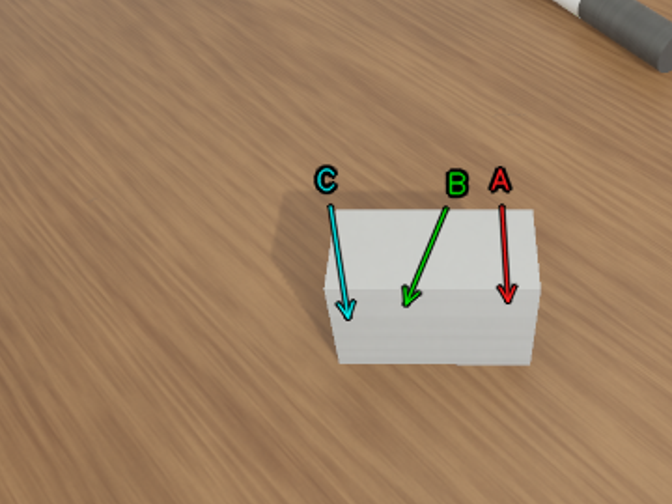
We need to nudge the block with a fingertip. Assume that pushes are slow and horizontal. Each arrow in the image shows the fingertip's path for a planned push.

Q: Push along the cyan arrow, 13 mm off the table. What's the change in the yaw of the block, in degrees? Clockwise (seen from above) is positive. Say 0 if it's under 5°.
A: -42
